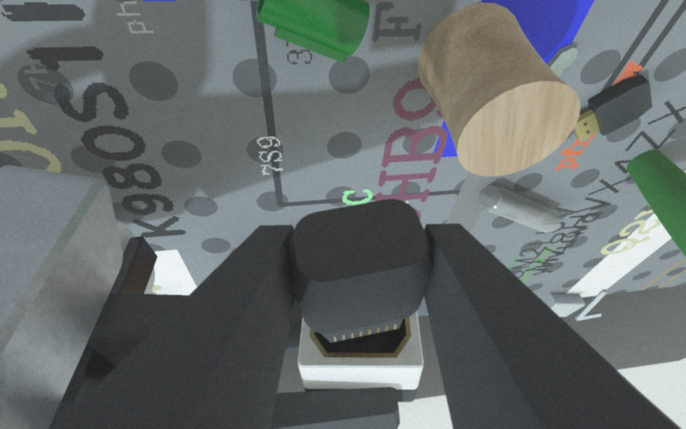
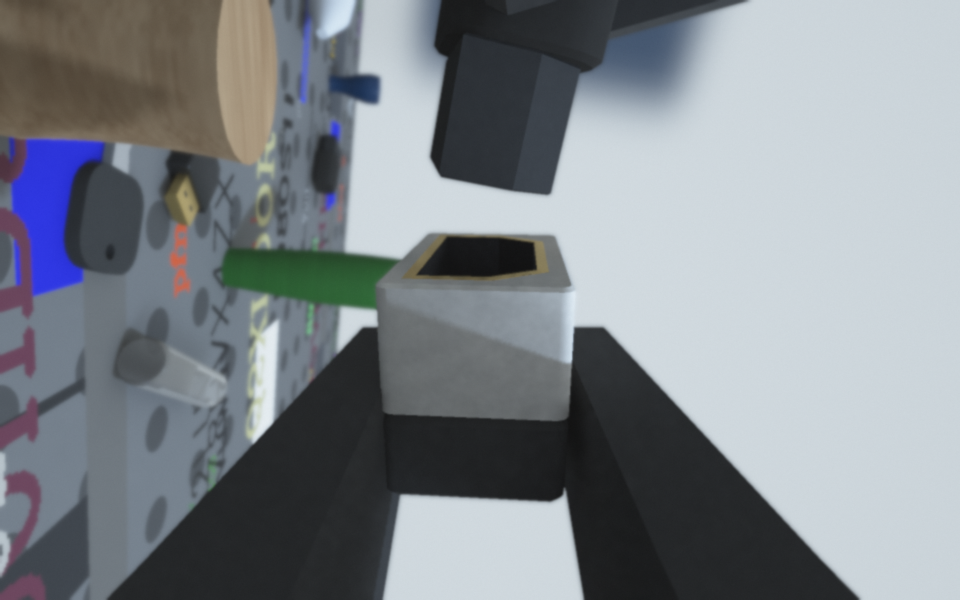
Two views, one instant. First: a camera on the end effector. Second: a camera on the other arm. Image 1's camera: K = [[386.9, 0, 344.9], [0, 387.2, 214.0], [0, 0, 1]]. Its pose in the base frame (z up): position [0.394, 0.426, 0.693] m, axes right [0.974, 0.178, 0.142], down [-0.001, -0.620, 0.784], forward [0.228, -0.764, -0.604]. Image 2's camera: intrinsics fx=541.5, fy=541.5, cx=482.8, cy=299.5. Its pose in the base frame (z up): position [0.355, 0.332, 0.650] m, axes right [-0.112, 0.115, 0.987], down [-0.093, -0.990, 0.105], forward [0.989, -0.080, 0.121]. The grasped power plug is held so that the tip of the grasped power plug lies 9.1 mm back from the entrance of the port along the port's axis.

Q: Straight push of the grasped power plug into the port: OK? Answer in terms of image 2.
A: Not yet. Swing the grasped power plug's tail end 11° left, pivoting on its tip. Turn it 12° clockwise, as seen from its tail end. Then push it straight in.
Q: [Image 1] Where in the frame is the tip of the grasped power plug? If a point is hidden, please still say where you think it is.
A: [359, 311]
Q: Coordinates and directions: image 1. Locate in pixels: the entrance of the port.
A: [360, 330]
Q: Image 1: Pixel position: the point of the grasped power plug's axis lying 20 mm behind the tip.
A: [359, 276]
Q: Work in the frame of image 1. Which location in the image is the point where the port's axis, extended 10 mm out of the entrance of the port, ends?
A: [359, 309]
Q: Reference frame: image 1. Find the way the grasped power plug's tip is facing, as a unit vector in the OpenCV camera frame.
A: [0.03, 0.55, 0.83]
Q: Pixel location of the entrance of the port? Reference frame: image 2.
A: [484, 253]
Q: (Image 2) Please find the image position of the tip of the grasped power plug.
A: [484, 176]
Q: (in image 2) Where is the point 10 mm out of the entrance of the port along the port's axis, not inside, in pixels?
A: [485, 168]
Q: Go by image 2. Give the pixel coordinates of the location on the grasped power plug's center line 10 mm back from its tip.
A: [502, 85]
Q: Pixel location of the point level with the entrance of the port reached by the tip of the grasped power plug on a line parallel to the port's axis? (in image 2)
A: [483, 253]
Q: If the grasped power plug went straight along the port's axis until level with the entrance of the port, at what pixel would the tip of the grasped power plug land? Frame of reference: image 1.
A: [359, 329]
